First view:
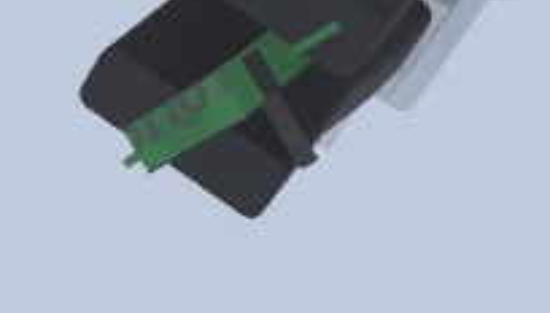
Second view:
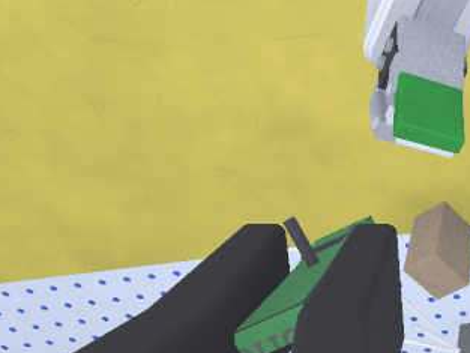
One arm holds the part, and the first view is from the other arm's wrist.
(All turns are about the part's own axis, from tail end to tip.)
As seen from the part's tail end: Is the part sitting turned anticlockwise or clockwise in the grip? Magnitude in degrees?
anticlockwise, 24.8°
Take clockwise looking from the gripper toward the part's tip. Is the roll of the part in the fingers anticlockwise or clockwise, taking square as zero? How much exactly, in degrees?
anticlockwise, 24.8°
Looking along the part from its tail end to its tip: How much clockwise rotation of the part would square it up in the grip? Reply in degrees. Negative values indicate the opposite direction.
24.8
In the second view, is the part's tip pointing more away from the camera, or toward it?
away
